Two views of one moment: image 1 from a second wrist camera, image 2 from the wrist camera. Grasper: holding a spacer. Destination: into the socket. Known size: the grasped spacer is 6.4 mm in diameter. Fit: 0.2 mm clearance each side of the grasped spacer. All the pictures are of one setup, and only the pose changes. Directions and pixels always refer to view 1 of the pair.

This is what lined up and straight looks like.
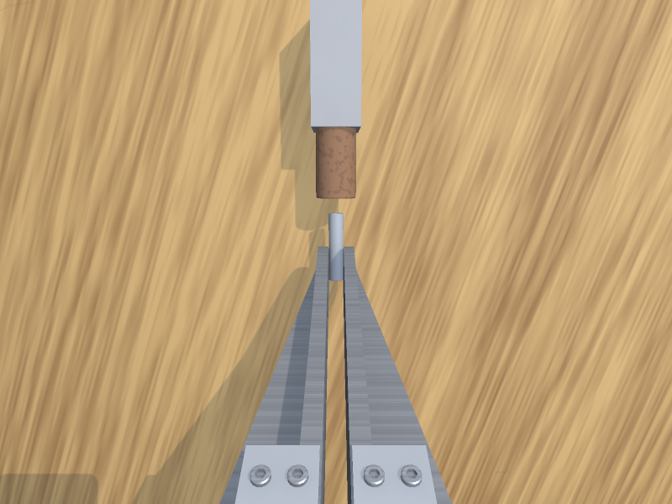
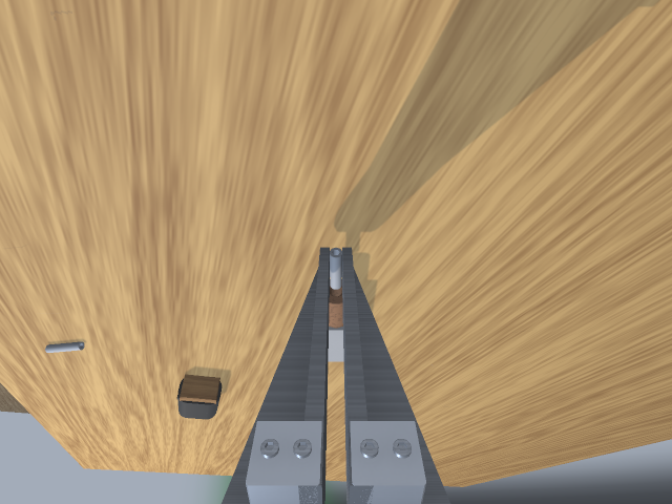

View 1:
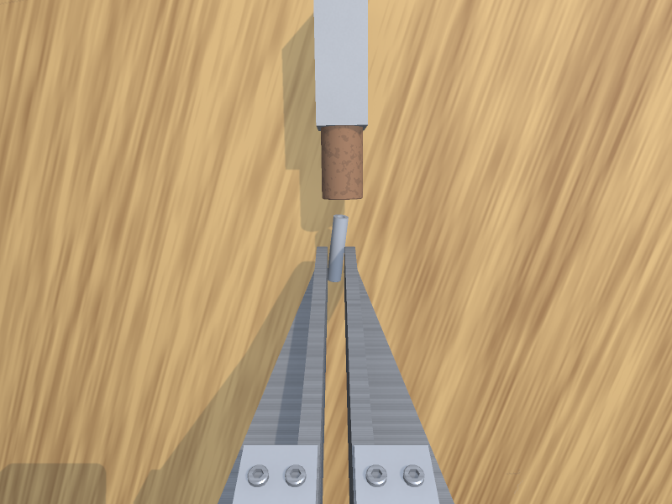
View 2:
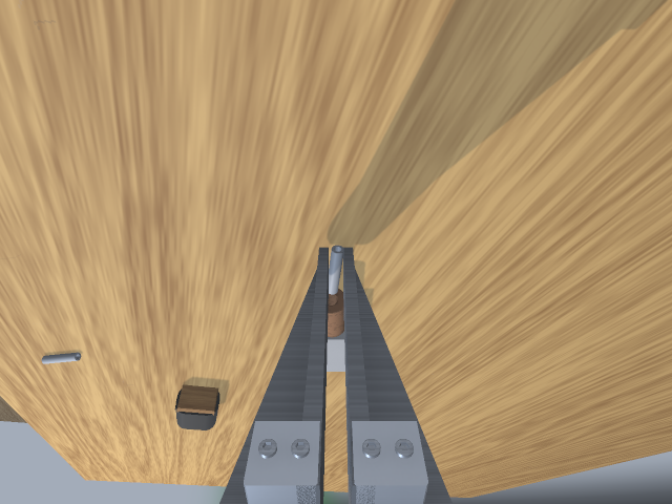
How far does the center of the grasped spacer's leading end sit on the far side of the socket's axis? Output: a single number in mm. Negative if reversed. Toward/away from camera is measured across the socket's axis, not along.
1.4
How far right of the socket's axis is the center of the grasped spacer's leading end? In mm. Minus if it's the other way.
-0.7
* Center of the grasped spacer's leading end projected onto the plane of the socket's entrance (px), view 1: [340, 198]
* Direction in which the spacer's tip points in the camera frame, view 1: [0.11, -0.93, -0.35]

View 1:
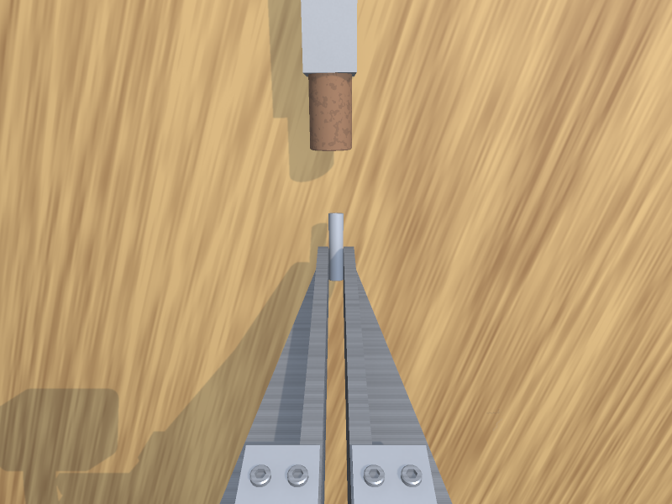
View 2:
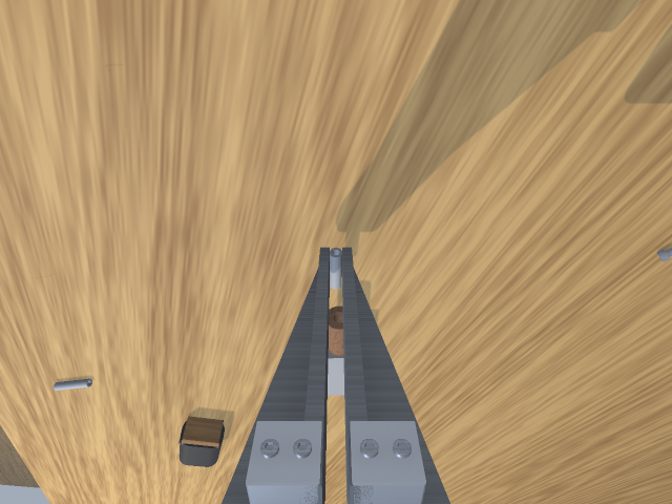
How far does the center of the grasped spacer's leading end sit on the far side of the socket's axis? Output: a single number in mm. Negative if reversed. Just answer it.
1.9
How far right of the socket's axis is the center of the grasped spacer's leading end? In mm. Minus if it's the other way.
1.8
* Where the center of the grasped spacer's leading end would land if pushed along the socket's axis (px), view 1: [335, 148]
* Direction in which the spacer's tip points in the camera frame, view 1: [0.00, -0.99, -0.15]
